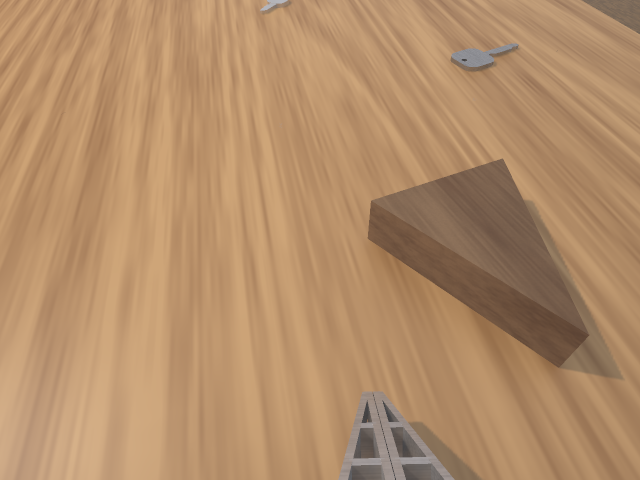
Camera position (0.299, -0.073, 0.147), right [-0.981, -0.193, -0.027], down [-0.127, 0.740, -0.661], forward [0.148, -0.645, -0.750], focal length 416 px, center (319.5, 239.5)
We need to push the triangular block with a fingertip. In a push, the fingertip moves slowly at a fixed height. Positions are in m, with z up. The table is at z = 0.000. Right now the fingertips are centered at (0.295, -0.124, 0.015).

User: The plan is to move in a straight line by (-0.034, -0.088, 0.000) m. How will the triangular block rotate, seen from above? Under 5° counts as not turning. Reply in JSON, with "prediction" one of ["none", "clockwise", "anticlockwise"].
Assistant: {"prediction": "clockwise"}

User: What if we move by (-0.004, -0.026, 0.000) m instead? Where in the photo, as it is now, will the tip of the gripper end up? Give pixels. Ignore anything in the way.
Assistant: (392, 327)

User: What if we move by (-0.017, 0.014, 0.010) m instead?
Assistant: (433, 450)

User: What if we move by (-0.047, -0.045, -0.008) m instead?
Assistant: (507, 312)

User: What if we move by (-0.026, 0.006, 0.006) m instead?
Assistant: (463, 429)
